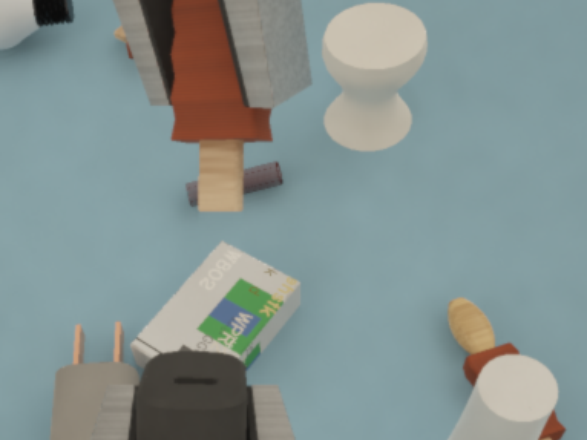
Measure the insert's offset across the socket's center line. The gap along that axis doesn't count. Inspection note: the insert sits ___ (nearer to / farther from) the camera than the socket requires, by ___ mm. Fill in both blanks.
Farther from, 1.4 mm
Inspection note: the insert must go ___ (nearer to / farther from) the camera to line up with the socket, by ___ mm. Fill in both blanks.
Nearer to, 1.4 mm
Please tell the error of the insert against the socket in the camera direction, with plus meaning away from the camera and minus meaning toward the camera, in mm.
+1.4 mm
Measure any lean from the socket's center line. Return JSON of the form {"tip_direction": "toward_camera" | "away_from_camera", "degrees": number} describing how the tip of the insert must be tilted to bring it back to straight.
{"tip_direction": "away_from_camera", "degrees": 6.0}
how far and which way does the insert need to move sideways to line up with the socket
3.7 mm left
